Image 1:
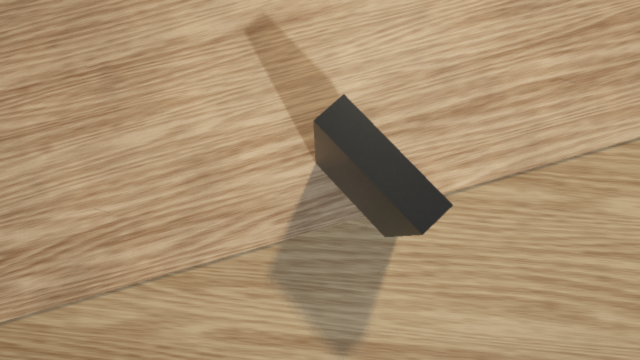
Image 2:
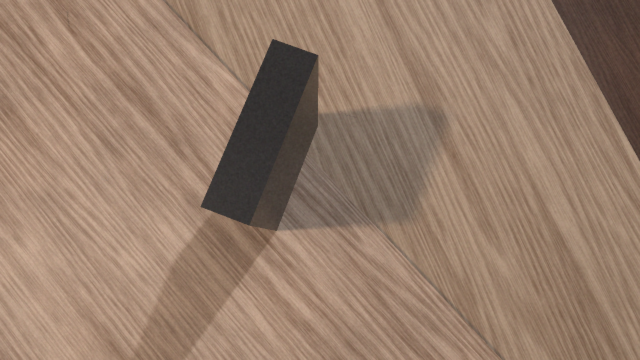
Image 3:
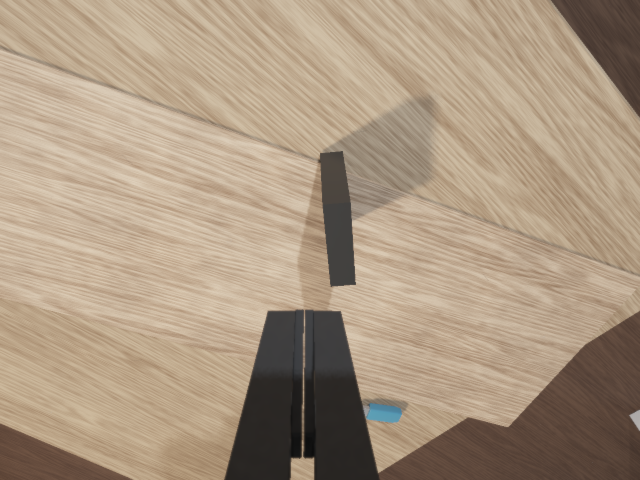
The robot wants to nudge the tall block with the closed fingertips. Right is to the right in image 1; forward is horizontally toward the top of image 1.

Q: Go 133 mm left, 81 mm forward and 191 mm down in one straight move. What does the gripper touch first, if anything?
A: Nothing
